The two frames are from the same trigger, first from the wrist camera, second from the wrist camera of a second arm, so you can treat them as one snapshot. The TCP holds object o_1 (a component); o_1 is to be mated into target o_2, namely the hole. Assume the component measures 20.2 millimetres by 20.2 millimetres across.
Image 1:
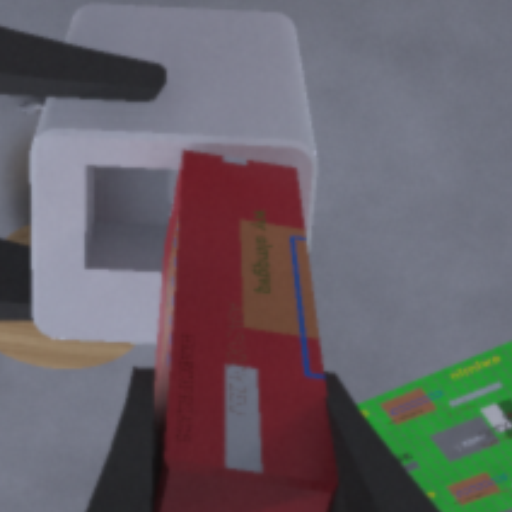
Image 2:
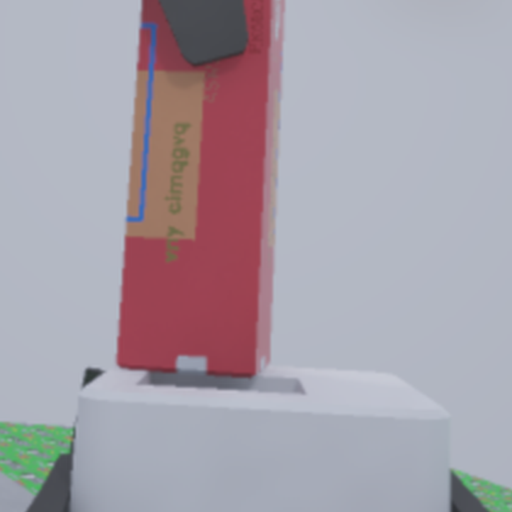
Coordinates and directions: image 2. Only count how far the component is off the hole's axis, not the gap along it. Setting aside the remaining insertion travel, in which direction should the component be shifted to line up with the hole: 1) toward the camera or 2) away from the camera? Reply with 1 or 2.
1

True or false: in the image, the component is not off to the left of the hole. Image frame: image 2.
False
